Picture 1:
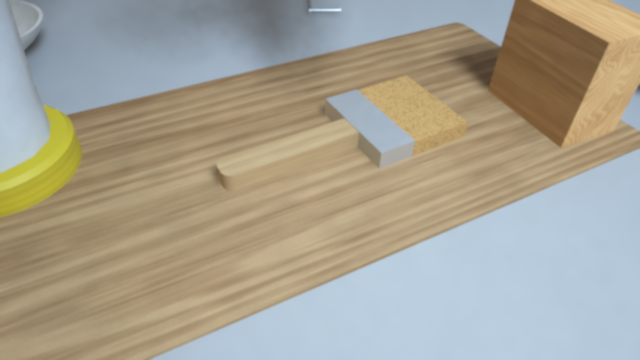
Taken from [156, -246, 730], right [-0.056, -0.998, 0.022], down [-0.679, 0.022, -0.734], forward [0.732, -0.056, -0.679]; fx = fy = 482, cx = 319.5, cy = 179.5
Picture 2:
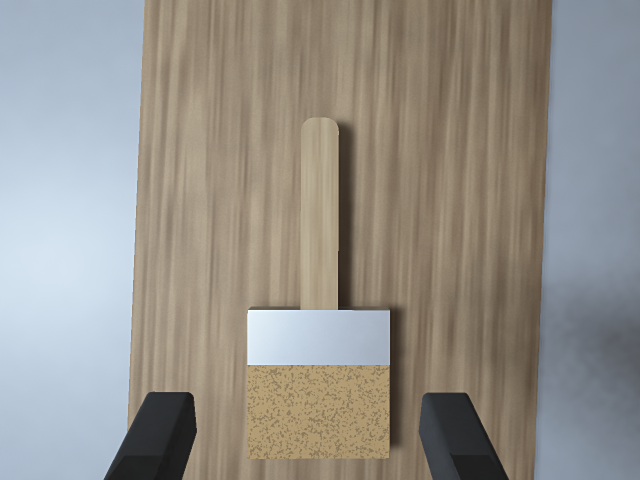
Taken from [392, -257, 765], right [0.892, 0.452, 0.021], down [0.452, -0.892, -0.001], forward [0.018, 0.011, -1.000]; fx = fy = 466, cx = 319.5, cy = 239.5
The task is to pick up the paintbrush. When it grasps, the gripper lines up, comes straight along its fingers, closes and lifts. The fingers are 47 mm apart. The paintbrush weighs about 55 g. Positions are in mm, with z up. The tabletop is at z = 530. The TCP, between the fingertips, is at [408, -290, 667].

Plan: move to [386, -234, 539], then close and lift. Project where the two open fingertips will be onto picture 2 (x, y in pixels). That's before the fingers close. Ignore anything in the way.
[272, 191] and [369, 192]

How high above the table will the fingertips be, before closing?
9 mm

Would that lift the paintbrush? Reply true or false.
true

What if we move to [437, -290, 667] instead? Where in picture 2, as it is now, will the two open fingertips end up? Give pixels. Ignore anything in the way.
[318, 474] and [540, 473]
